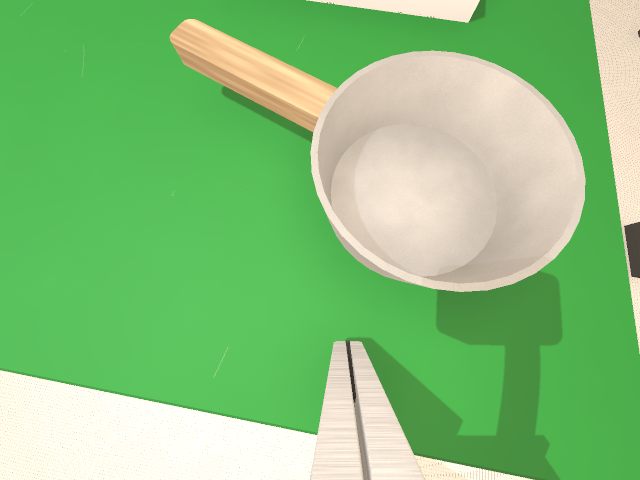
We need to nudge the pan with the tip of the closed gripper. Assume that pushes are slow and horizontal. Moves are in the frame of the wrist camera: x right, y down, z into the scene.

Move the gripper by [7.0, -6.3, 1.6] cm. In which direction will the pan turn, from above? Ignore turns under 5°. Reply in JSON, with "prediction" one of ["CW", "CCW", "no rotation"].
{"prediction": "CCW"}

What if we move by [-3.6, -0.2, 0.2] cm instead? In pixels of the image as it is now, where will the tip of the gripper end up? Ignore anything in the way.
[281, 339]
